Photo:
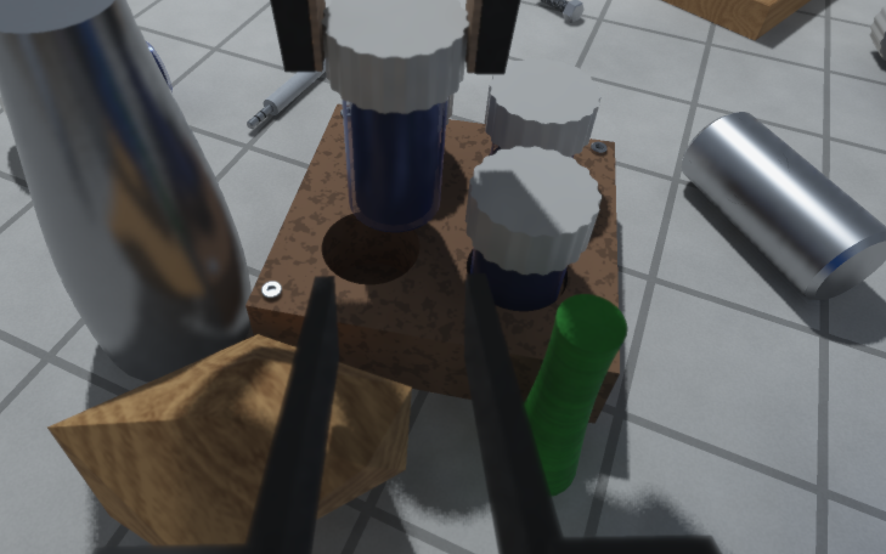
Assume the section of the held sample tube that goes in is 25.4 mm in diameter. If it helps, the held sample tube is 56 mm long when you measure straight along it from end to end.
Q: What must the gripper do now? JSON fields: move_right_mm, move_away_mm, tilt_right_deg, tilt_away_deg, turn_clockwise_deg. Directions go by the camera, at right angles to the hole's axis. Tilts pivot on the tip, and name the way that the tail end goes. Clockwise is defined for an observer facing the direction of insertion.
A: {"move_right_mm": -6.9, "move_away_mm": -5.6, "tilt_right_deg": 0, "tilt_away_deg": 0, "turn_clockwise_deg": 0}
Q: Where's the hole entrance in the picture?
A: (370, 245)
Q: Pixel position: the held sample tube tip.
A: (394, 201)
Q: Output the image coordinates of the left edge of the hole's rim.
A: (321, 246)
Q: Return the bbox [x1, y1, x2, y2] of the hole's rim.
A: [321, 210, 419, 284]
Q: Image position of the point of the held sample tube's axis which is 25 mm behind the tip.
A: (394, 130)
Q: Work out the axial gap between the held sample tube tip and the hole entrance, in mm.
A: 12.3
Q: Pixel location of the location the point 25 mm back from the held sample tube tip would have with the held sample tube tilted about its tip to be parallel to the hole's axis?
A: (394, 130)
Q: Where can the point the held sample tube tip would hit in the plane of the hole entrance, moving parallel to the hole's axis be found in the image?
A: (394, 230)
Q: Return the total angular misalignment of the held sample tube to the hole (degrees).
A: 0
